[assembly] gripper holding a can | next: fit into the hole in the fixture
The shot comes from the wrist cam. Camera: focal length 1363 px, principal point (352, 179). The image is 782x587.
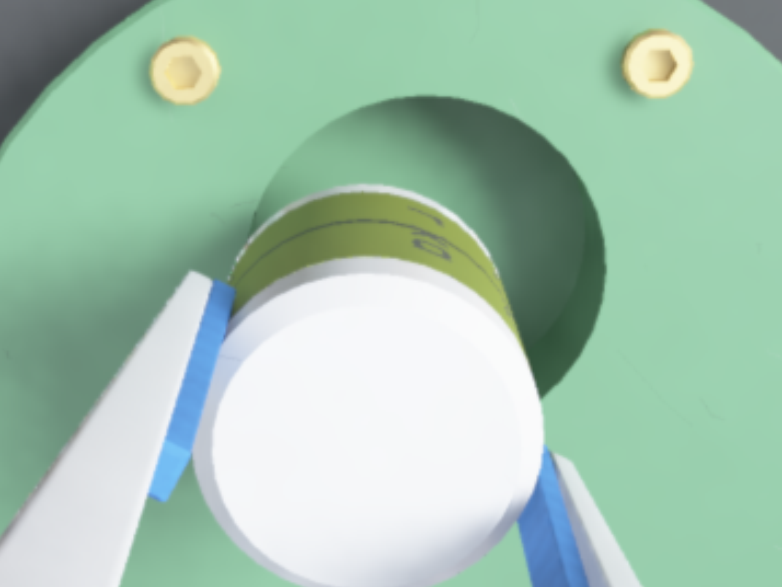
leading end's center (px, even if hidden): (363, 314)
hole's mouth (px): (425, 273)
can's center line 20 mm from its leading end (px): (365, 391)
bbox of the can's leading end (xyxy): [243, 199, 483, 425]
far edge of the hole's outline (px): (436, 439)
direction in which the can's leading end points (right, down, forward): [0.00, -0.25, 0.97]
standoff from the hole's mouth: 2 mm
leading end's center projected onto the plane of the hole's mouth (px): (363, 308)
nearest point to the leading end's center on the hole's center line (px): (425, 278)
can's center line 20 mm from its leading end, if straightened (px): (364, 389)

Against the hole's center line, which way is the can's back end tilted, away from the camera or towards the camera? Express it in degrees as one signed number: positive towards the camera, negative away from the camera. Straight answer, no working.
-1

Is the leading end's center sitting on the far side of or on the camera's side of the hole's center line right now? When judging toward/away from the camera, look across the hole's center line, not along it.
far side

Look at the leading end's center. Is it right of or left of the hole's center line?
left

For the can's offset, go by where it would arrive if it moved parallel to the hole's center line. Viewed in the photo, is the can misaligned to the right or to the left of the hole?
Left
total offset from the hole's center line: 8 mm
